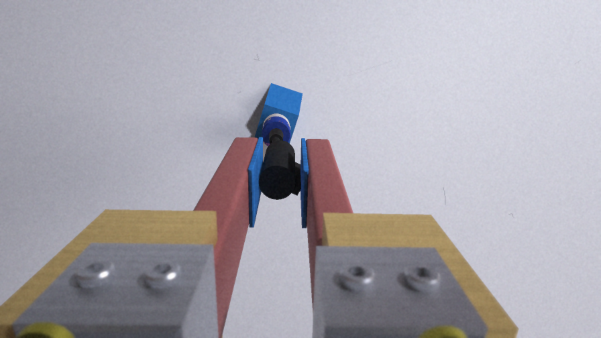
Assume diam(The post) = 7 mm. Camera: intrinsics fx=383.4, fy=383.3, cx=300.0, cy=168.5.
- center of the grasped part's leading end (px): (280, 154)
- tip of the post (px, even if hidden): (276, 145)
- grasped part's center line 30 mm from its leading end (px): (277, 181)
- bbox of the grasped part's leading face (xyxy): [265, 140, 295, 168]
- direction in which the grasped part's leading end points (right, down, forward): [-0.02, -0.33, 0.94]
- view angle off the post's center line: 12°
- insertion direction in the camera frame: [-0.06, -0.27, 0.96]
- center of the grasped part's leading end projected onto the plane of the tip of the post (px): (280, 145)
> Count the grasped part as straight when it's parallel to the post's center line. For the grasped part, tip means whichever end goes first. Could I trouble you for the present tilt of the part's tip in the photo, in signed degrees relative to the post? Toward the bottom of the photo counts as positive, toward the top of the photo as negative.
-4°
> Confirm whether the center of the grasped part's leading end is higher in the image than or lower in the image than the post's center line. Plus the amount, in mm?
0.0 mm
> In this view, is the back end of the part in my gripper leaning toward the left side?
Yes
